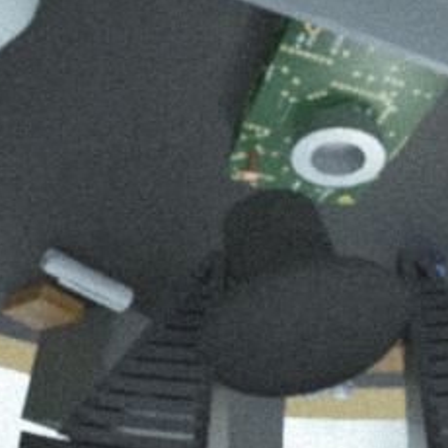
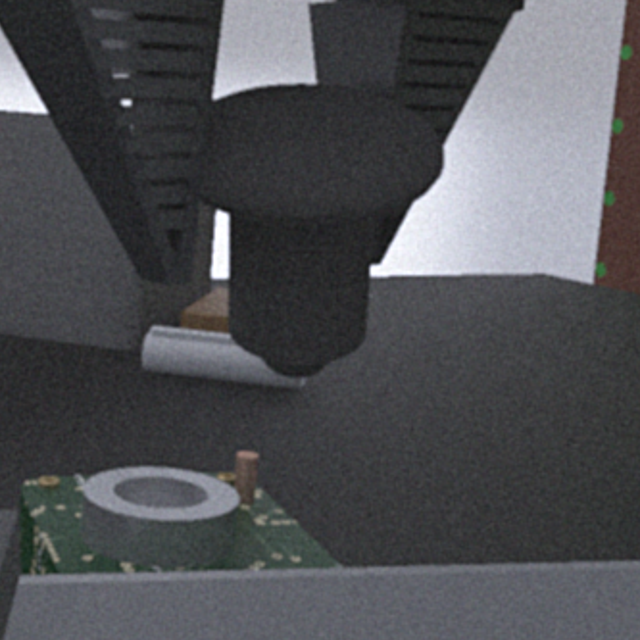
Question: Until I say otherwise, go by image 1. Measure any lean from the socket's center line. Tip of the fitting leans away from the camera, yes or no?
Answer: Yes

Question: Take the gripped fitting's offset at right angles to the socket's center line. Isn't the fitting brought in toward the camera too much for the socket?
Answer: Yes

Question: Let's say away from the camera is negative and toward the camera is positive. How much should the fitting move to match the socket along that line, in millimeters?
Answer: -10.2 mm

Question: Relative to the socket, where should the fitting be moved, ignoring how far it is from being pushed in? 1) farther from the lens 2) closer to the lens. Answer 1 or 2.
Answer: 1

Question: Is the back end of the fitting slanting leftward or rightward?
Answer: It slants rightward.

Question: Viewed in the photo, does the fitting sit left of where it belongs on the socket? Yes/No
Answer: Yes

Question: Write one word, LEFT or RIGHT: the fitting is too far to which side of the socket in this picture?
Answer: LEFT

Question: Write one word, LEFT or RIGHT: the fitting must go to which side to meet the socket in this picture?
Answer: RIGHT
